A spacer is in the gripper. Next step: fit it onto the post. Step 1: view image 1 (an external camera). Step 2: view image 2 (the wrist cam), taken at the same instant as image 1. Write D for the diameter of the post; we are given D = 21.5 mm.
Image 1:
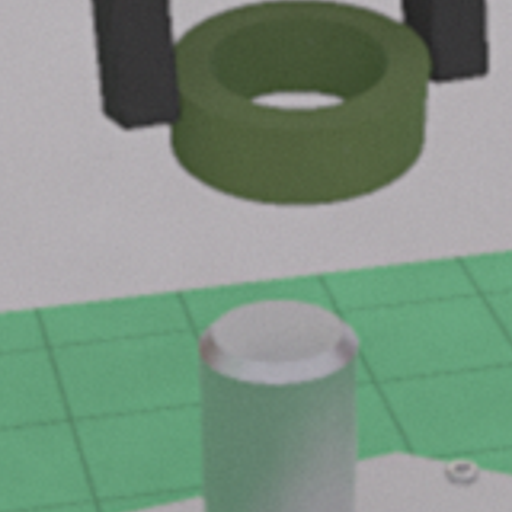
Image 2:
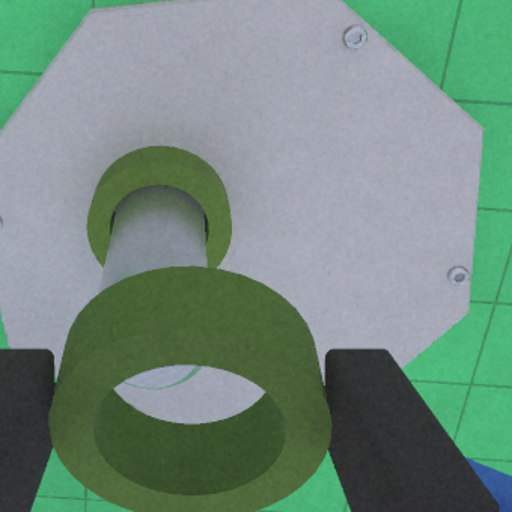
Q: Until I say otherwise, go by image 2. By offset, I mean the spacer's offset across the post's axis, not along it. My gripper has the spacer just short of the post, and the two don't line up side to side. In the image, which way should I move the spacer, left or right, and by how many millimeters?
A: Left, 6.1 mm
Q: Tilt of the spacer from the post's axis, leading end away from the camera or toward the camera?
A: Toward
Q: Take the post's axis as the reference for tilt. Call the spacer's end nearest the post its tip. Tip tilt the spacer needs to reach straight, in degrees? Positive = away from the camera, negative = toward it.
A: +7.2°
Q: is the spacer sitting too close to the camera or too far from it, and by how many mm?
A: too close to the camera, 13.3 mm
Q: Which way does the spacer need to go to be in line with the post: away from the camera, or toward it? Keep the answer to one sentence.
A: It needs to go away from the camera.
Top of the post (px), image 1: (277, 330)
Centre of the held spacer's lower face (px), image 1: (296, 138)
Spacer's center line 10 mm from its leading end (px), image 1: (298, 71)
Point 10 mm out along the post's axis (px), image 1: (277, 263)
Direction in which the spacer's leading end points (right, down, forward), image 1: [0.04, 0.73, 0.68]
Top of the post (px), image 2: (150, 347)
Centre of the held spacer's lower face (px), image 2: (189, 365)
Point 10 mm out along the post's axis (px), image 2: (147, 386)
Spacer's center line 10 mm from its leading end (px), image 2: (189, 425)
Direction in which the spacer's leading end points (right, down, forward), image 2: [0.04, -0.51, 0.86]
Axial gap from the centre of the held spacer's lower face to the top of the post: 21.3 mm
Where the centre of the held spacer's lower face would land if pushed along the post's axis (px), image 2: (188, 282)
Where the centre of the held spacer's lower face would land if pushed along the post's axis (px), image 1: (296, 281)
